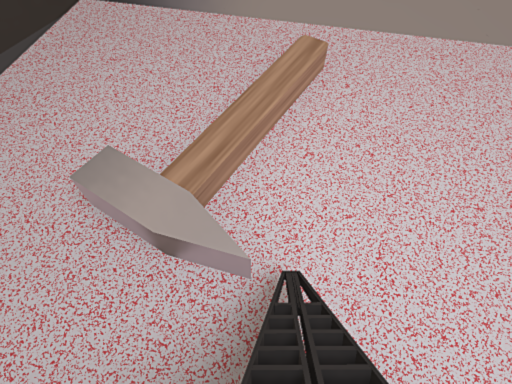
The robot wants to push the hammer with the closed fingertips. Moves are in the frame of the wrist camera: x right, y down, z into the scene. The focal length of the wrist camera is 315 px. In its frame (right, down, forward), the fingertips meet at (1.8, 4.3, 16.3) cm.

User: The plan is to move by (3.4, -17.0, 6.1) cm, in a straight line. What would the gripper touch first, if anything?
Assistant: Nothing
